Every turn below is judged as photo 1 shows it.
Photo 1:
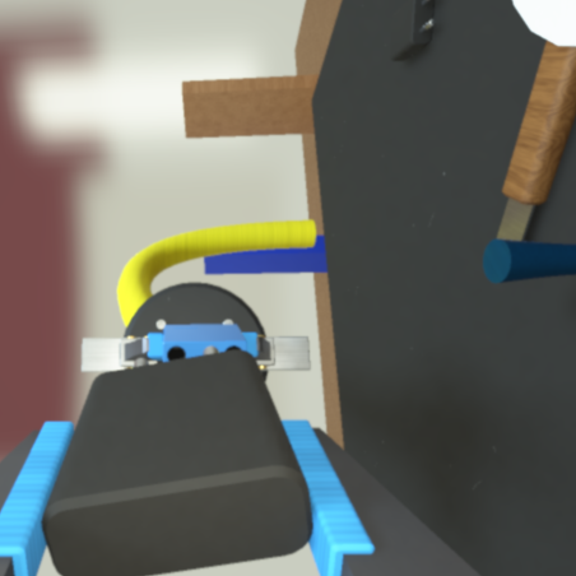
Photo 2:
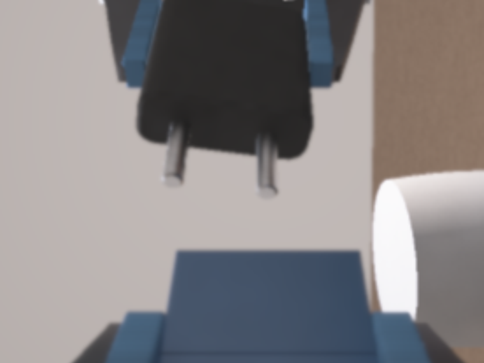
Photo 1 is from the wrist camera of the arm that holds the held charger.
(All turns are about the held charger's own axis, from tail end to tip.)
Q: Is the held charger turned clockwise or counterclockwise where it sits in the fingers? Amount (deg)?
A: 10° counterclockwise
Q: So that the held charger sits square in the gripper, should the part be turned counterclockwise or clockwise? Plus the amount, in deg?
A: 10° clockwise
